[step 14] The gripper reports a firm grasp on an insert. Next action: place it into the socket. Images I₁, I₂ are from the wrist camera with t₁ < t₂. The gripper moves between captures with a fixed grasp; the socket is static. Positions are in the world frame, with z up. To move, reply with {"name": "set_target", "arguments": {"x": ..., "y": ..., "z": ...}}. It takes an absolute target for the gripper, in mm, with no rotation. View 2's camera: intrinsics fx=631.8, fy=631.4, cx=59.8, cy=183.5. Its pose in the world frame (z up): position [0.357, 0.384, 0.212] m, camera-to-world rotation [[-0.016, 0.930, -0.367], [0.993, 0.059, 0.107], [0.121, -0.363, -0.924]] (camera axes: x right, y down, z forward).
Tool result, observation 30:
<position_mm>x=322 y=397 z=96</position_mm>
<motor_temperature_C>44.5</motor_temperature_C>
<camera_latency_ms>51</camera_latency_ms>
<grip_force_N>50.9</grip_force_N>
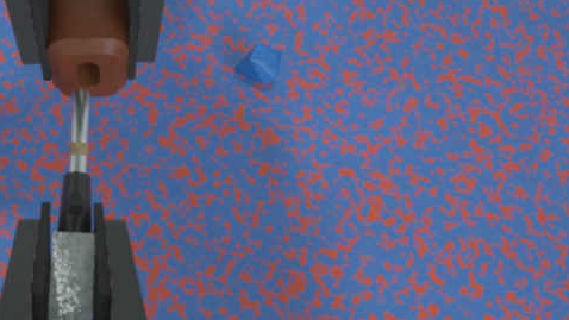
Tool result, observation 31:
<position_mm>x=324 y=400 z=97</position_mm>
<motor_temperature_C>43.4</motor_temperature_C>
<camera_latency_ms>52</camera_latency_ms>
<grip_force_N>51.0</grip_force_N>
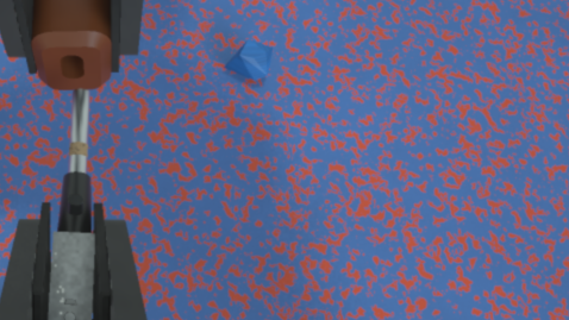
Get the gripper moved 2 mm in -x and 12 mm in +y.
{"name": "set_target", "arguments": {"x": 322, "y": 412, "z": 97}}
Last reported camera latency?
52 ms
